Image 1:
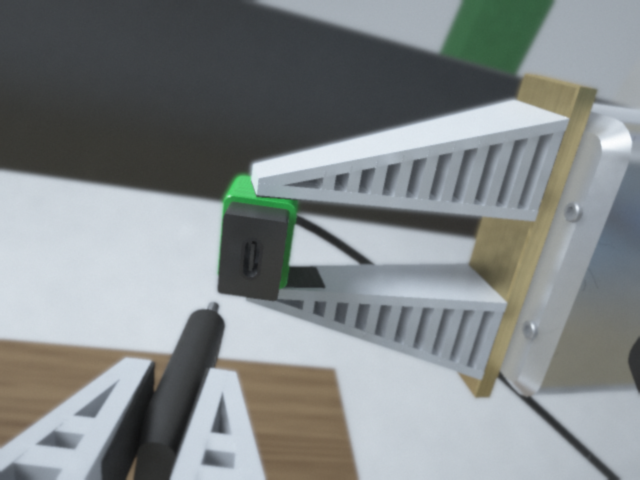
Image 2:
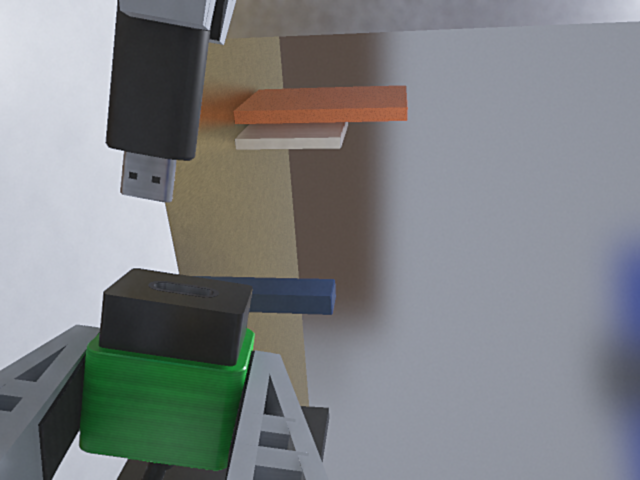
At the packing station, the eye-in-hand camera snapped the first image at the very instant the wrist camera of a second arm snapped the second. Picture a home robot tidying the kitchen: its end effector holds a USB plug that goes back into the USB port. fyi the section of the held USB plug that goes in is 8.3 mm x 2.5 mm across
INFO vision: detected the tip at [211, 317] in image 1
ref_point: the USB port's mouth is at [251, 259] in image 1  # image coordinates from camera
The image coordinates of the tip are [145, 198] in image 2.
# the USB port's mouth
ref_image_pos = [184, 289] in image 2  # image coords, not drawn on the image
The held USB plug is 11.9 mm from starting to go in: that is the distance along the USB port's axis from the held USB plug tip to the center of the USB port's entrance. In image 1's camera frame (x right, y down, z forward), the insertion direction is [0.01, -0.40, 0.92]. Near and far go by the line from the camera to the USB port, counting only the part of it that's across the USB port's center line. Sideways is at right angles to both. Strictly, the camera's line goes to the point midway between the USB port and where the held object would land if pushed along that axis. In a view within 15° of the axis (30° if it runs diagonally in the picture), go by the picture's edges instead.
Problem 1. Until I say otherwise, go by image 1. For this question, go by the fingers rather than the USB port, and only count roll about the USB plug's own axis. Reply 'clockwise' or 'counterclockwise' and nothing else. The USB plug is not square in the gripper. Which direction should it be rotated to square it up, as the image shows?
counterclockwise
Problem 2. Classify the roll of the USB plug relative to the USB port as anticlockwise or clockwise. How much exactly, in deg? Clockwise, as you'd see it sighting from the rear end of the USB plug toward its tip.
clockwise, 7°
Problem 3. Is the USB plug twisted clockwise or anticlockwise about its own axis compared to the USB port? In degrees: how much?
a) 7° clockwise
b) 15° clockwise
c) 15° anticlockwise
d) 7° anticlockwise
a
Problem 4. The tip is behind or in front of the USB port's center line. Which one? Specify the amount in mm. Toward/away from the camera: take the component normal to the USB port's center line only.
behind, 9.7 mm
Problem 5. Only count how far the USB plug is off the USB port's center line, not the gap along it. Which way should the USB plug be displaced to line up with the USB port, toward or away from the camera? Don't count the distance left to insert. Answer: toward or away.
toward
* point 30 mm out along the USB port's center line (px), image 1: [227, 335]
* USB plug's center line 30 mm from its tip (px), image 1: [171, 421]
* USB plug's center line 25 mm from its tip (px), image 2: [162, 32]
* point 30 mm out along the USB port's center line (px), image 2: [208, 86]
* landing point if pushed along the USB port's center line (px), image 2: [138, 270]
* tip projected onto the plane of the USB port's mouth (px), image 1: [221, 289]
